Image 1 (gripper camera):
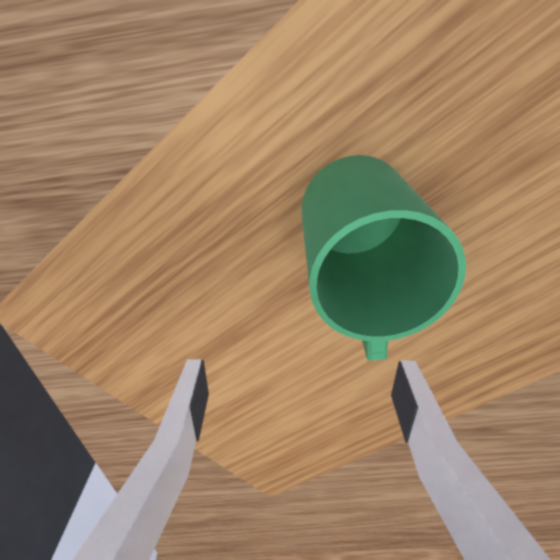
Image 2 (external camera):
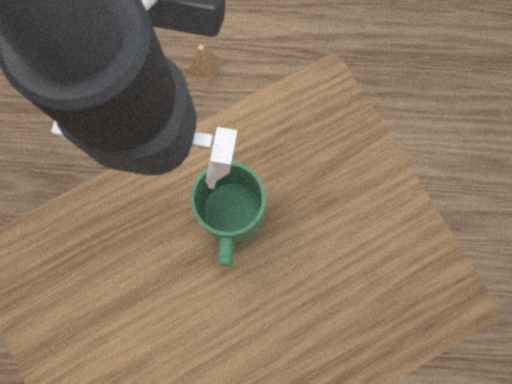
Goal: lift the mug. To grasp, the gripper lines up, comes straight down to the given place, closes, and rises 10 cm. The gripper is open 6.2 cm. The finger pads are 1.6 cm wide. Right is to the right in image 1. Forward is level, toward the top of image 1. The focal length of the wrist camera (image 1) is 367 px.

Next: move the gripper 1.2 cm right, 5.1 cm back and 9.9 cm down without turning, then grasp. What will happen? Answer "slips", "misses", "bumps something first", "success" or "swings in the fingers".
bumps something first

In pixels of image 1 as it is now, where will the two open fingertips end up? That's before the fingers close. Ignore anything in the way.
(262, 316) and (360, 316)

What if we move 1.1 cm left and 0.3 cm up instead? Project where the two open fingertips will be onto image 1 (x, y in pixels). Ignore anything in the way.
(171, 384) and (363, 385)

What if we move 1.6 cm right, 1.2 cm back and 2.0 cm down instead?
(259, 361) and (417, 362)
